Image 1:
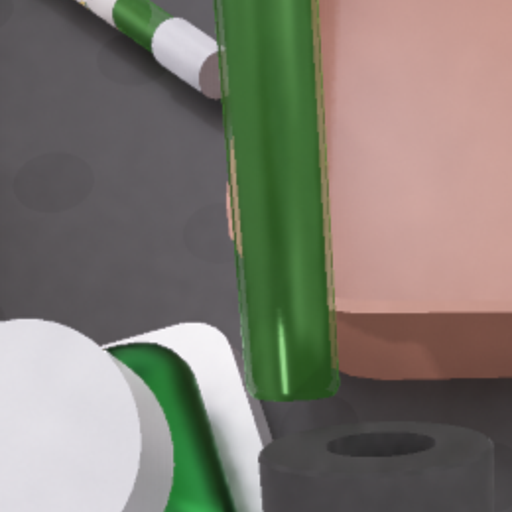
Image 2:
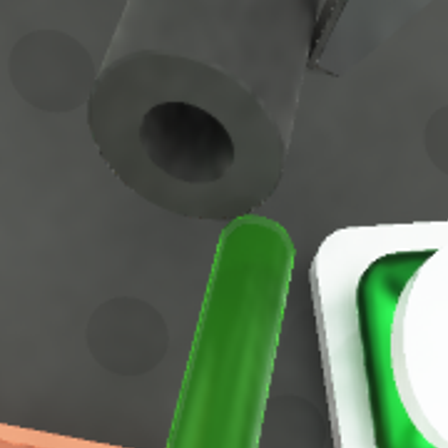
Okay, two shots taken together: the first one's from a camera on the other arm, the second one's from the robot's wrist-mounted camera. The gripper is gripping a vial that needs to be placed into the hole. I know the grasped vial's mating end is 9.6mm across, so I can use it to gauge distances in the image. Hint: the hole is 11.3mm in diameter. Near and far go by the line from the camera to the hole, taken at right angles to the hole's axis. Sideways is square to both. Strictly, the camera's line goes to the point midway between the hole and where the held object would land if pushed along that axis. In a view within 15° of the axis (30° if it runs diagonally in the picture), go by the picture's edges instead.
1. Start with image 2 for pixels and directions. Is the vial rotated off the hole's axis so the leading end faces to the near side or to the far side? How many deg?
0 degrees

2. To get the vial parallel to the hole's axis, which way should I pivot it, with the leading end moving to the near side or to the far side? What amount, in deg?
0 degrees

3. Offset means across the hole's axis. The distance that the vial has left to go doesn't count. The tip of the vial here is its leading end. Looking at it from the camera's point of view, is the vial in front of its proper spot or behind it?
behind

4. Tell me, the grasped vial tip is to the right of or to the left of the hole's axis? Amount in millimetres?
11 mm right

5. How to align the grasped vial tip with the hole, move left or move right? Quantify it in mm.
11 mm left

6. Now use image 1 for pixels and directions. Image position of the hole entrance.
(382, 443)

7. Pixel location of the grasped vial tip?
(294, 394)

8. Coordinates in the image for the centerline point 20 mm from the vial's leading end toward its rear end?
(282, 212)

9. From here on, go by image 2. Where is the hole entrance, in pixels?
(187, 144)

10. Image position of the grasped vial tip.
(258, 241)

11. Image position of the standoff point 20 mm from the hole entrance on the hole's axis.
(151, 261)

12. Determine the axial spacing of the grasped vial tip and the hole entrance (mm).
4

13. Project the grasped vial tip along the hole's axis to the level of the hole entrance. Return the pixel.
(263, 221)

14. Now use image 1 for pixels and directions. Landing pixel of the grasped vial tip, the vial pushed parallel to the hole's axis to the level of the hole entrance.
(296, 426)
